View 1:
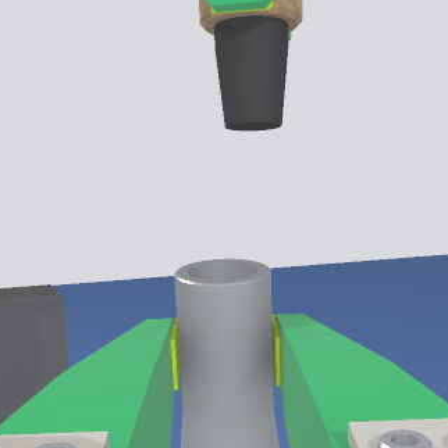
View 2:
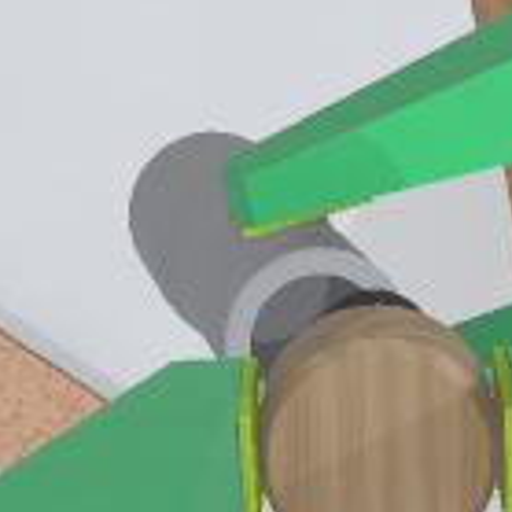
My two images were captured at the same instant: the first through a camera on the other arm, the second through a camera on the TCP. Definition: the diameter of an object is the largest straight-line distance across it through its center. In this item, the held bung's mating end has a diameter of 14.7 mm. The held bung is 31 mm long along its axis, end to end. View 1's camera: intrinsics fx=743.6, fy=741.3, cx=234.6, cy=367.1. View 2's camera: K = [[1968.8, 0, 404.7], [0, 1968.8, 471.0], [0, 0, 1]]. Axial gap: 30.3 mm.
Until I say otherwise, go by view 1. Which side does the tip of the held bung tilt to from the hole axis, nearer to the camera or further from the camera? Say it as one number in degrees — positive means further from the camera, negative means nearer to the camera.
-13

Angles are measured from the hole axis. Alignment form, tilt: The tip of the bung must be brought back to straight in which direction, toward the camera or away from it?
The tip must be brought back 13° away from the camera.

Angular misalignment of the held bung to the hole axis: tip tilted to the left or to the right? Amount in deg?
0 deg

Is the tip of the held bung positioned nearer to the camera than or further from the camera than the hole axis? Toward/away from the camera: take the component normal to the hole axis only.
nearer

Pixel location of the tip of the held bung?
x=253, y=126

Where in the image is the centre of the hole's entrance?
x=222, y=270

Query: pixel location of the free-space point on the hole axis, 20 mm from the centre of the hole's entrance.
x=218, y=178

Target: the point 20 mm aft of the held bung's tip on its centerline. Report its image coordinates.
x=251, y=22

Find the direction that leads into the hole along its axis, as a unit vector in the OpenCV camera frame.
[0.03, 0.92, 0.39]

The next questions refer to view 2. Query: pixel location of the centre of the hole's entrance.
x=318, y=341

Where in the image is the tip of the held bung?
x=374, y=346

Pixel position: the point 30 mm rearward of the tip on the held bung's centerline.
x=379, y=456

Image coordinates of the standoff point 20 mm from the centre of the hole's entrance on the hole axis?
x=359, y=390

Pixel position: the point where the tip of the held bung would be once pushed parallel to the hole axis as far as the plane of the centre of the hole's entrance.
x=309, y=277

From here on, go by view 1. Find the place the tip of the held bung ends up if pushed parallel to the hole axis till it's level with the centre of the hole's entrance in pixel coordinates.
x=256, y=270

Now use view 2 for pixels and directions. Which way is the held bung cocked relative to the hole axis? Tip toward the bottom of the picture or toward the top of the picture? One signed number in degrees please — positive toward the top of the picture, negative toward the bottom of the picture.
3

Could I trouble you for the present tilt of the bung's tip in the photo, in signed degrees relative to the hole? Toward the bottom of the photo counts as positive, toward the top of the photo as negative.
-3°
